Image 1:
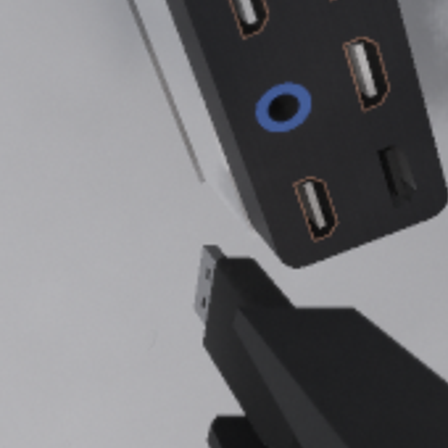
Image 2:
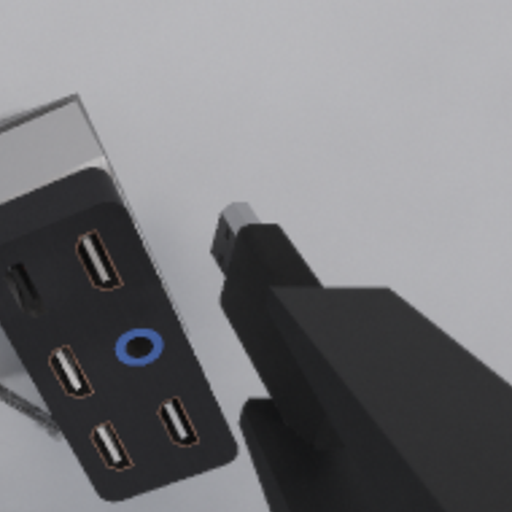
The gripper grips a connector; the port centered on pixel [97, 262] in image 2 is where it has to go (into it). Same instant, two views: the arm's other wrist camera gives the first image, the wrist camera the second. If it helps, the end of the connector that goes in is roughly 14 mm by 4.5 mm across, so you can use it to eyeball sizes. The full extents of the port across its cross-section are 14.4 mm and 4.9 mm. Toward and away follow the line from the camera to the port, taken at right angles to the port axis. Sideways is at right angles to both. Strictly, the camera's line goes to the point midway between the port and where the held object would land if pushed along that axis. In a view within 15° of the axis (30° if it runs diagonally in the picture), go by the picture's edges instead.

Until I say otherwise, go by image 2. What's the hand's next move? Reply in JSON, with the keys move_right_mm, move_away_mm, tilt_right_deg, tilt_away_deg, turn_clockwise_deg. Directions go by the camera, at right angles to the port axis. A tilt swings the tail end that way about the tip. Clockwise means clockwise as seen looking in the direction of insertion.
{"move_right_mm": -24.6, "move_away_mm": -0.4, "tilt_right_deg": 1, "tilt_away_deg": -6, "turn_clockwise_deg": -27}

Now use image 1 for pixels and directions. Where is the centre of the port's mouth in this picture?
x=317, y=207

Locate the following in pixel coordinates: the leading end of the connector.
x=209, y=276

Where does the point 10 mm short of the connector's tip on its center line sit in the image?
x=230, y=306

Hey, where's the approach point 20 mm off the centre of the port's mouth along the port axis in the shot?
x=379, y=270

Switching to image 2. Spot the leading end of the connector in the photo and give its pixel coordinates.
x=226, y=230

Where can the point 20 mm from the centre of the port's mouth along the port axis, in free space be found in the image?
x=125, y=333

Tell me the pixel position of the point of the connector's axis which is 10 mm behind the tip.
x=250, y=268

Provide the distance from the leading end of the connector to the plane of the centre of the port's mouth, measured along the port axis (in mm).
6.0 mm

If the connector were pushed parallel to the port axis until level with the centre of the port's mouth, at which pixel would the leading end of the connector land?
x=214, y=212

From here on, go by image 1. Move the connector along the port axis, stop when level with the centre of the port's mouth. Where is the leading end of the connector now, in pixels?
x=197, y=258
